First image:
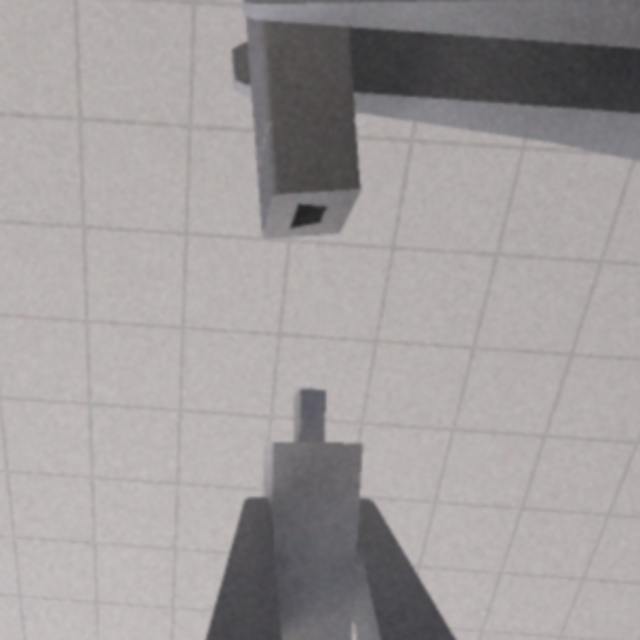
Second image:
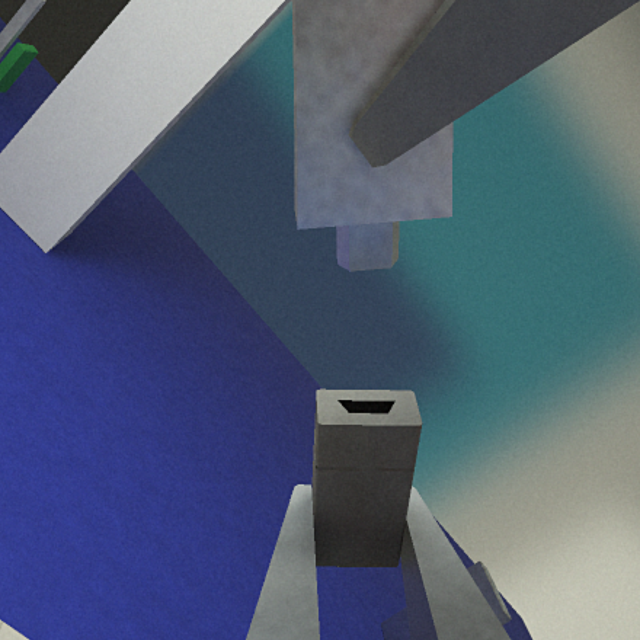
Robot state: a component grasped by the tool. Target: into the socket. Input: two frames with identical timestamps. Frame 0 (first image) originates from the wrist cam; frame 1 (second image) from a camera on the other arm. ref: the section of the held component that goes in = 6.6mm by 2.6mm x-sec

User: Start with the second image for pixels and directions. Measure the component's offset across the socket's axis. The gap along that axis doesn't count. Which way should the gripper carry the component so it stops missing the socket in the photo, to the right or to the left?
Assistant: It should carry it to the right.
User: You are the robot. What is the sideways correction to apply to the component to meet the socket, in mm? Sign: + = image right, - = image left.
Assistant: +1.4 mm
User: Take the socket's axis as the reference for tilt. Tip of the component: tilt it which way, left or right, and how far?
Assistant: 5° to the left
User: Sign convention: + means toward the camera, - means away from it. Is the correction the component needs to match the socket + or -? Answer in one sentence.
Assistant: The correction is +.
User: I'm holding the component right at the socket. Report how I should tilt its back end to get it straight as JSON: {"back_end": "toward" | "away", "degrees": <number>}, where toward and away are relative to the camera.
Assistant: {"back_end": "toward", "degrees": 4}
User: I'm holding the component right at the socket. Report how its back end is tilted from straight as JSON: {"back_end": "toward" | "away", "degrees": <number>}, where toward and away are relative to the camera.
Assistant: {"back_end": "away", "degrees": 4}
